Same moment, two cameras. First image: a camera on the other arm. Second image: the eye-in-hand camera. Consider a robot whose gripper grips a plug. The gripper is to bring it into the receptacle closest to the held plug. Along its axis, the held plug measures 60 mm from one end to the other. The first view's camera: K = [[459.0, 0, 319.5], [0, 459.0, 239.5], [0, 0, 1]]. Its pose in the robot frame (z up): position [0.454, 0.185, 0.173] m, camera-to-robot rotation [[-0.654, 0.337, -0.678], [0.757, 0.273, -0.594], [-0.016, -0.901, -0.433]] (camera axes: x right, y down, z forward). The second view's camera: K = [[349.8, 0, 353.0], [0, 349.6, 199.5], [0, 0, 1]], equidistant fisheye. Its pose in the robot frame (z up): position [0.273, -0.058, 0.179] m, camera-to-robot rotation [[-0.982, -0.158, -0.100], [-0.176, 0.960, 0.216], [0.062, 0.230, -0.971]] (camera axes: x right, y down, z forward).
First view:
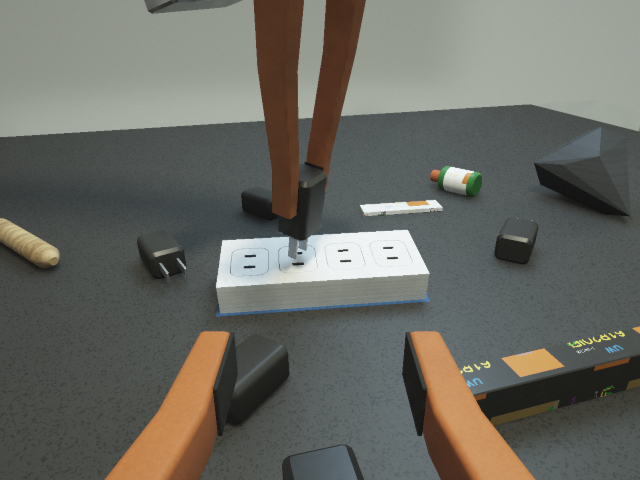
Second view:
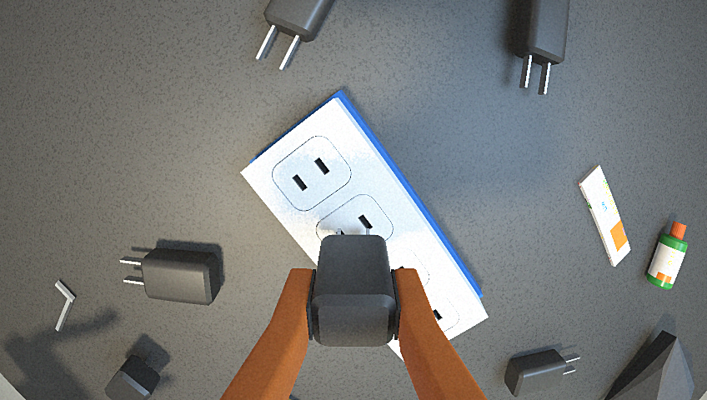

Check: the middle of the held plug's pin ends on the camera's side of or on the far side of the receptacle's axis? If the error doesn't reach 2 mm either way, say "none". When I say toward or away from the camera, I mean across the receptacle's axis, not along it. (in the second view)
none
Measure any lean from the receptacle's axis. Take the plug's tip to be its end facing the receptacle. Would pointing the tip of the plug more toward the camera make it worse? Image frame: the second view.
Yes
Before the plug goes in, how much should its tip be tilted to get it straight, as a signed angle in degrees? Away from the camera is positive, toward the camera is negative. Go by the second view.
+5°
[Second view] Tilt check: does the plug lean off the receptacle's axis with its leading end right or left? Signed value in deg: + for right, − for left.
-3
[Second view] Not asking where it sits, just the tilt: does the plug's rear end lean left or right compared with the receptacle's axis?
right
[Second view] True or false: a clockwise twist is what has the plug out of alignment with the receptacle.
True
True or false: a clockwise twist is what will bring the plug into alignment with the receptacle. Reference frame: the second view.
False
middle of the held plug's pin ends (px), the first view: x=297, y=253
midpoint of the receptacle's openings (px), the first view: x=297, y=258
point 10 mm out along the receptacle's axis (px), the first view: x=297, y=246
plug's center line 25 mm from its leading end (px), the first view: x=300, y=222
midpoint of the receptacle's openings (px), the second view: x=354, y=230
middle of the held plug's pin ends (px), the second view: x=353, y=234
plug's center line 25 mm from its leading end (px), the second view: x=353, y=264
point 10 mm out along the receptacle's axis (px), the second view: x=353, y=238
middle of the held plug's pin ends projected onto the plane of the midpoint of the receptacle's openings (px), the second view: x=353, y=230
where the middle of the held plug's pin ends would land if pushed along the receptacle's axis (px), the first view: x=297, y=258
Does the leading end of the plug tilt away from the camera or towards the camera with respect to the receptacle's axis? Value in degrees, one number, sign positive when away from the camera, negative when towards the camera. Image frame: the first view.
1
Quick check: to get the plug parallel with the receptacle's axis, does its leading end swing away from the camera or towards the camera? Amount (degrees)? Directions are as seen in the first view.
1 degree towards
